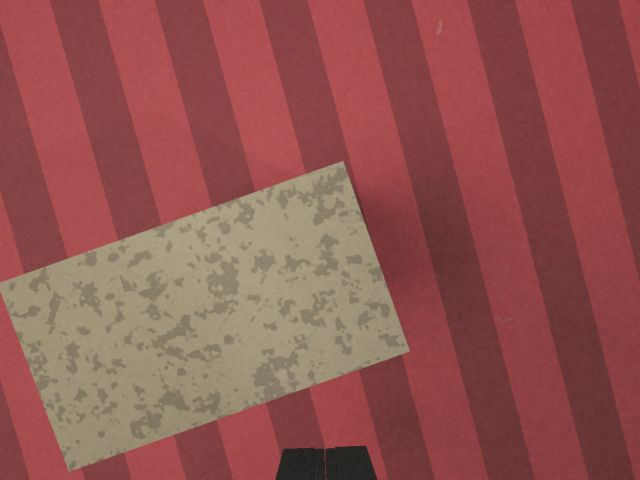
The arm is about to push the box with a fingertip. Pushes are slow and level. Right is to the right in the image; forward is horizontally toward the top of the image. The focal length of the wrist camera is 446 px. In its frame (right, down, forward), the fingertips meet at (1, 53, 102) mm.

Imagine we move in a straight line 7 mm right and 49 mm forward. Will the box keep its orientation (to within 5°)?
No.
